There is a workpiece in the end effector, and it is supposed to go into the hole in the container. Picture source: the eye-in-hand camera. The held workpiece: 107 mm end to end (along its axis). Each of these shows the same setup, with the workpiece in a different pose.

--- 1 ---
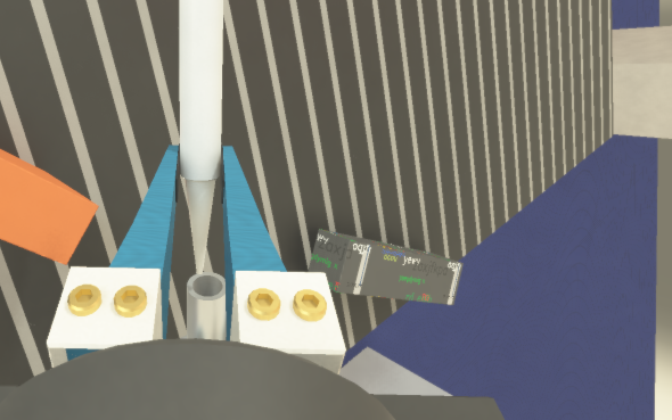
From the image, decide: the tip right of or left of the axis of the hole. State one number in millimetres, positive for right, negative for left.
-3
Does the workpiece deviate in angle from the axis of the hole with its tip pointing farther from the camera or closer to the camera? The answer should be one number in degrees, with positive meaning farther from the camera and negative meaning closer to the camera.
-9.7
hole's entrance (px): (207,285)

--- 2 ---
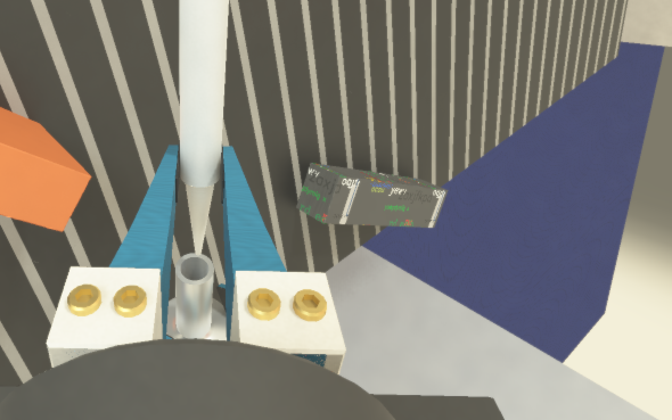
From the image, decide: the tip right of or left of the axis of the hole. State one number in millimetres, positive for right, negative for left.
1
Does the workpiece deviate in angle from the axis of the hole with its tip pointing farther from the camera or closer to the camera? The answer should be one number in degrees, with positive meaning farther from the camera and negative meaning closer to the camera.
-4.6
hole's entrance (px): (194,268)
